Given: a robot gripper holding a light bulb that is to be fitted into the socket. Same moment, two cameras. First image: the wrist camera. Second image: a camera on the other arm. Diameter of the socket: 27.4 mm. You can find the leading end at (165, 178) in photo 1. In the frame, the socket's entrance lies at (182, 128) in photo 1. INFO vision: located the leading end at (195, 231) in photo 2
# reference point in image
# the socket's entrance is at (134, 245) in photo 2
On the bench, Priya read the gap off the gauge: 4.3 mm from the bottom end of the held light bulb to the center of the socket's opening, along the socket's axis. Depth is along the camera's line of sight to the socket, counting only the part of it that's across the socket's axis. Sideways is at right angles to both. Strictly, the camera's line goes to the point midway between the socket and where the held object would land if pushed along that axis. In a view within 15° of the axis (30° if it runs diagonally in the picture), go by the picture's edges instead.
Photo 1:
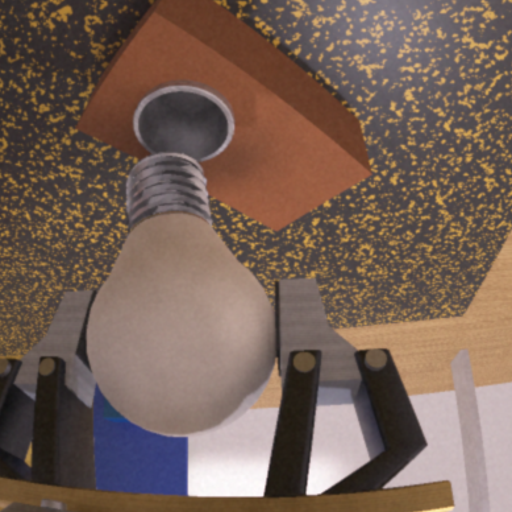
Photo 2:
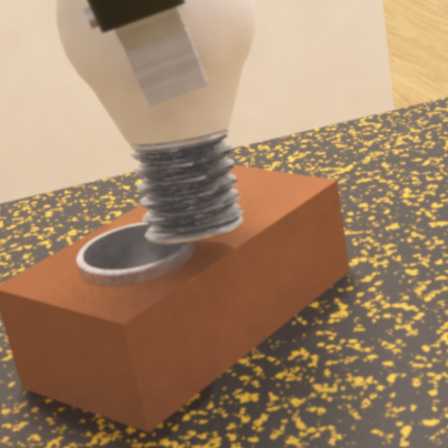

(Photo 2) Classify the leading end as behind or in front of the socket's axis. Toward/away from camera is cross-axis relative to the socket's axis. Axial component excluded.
In front
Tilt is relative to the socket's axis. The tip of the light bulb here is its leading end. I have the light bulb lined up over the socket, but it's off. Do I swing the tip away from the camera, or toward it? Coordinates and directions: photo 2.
Away from the camera.
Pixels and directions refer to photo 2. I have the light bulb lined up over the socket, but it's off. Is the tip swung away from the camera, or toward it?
Toward the camera.
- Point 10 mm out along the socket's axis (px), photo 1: (177, 150)
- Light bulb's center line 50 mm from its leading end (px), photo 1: (179, 318)
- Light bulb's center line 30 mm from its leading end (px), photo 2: (175, 118)
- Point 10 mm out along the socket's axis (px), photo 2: (127, 211)
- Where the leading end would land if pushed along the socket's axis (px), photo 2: (198, 246)
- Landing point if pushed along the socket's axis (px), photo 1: (167, 168)
